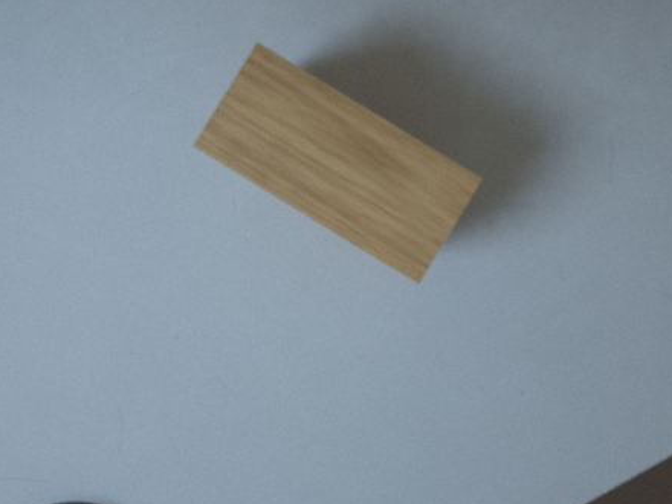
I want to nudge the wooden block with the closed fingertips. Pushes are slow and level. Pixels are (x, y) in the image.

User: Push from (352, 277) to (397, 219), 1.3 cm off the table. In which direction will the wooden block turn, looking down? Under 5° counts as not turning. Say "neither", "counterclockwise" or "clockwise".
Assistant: counterclockwise
